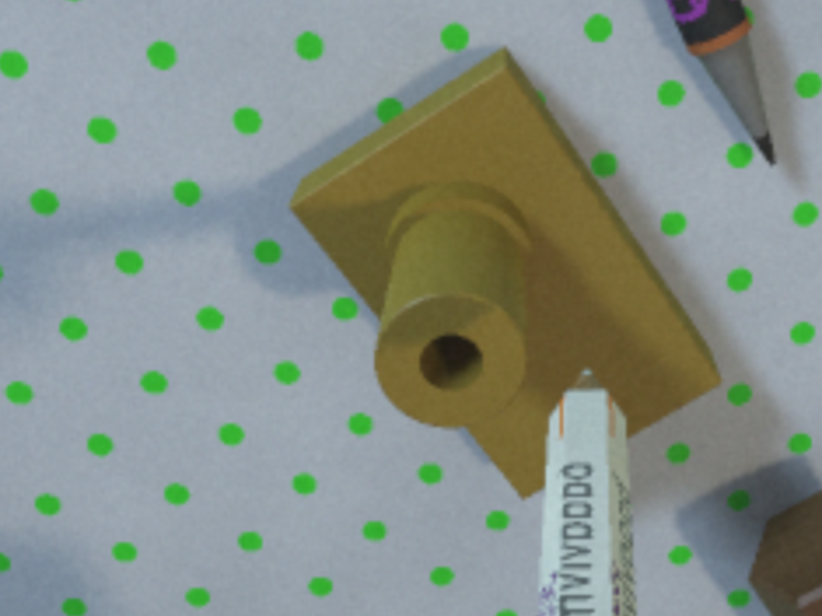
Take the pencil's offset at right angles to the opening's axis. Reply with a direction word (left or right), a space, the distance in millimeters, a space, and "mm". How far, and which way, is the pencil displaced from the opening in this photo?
right 18.3 mm
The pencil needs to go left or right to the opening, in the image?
Left
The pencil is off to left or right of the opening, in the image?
Right
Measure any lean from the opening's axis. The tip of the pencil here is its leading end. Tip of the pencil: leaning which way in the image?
Right
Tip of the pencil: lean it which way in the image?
Left
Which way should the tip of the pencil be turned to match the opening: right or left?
Left
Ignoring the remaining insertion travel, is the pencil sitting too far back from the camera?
No.
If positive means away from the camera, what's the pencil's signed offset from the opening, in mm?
-9.9 mm
